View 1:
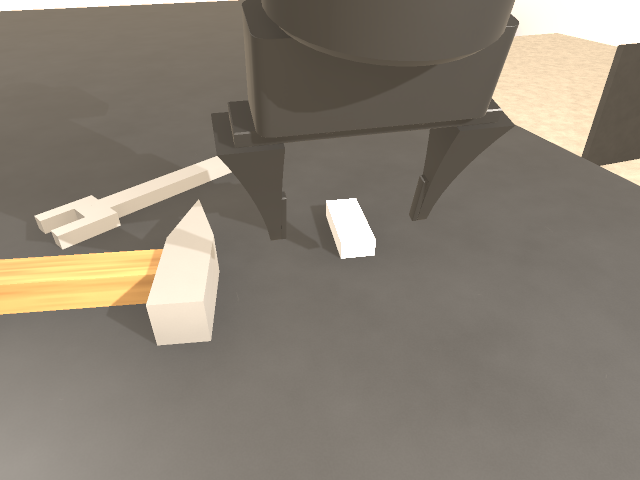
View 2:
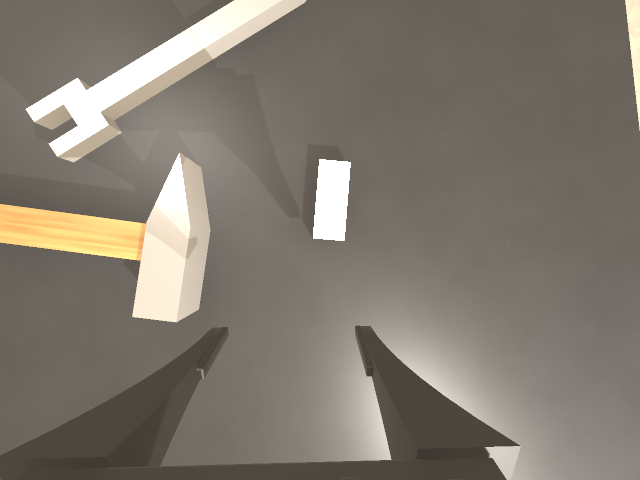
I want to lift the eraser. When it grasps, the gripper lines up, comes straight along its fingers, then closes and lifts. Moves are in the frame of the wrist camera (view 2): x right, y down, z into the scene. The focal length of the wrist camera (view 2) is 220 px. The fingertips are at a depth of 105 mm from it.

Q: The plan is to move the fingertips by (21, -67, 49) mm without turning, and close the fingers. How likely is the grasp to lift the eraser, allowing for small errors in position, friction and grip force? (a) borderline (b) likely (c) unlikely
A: b

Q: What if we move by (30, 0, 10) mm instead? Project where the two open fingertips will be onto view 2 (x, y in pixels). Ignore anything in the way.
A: (294, 322) and (408, 321)

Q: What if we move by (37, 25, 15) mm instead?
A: (307, 366) and (417, 364)

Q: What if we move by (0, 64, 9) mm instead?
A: (236, 446) and (352, 443)

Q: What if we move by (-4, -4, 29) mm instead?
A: (243, 303) and (341, 302)
